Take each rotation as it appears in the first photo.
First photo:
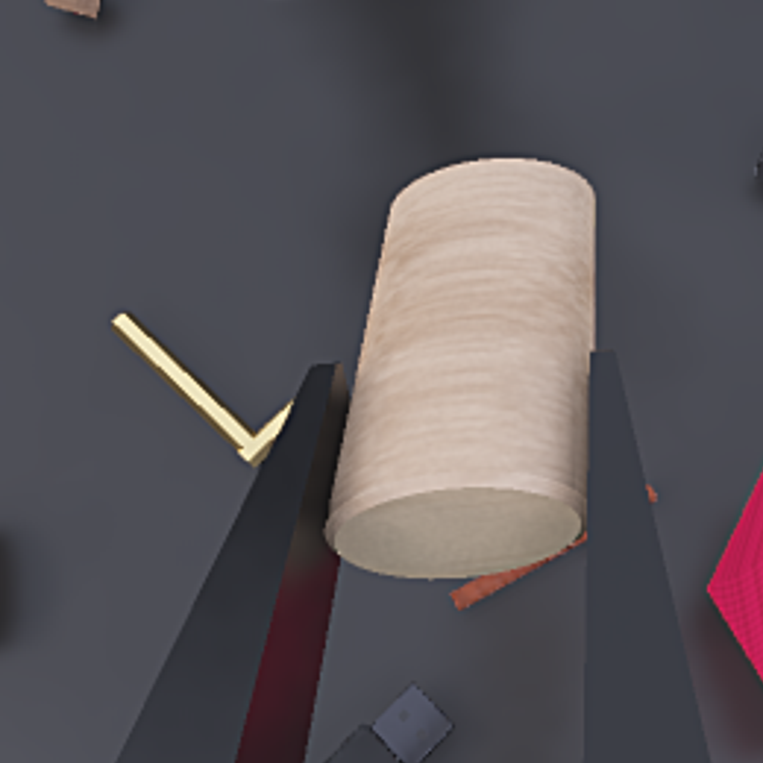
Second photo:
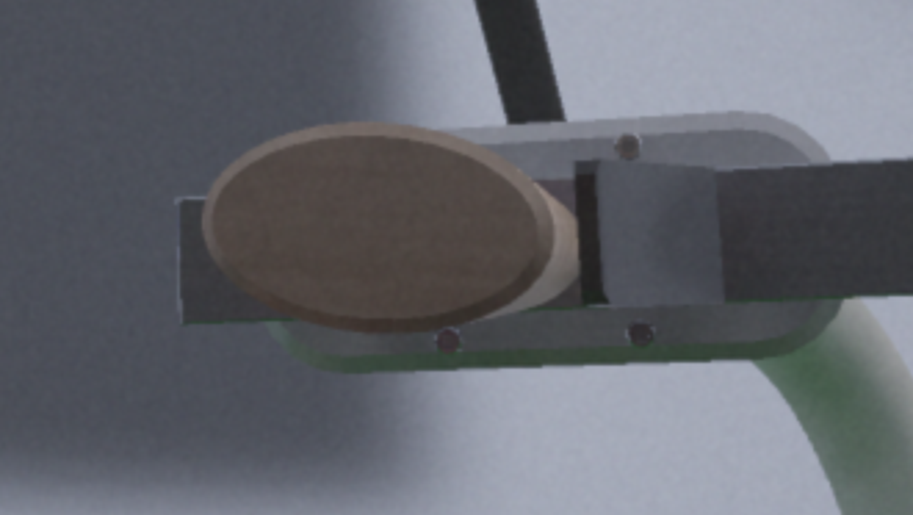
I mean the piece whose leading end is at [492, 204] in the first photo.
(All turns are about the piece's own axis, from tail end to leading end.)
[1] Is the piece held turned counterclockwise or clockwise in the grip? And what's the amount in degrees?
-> counterclockwise, 6 degrees
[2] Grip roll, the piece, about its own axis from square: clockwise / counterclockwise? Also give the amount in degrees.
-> counterclockwise, 6 degrees
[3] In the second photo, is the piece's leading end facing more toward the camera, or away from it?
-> toward
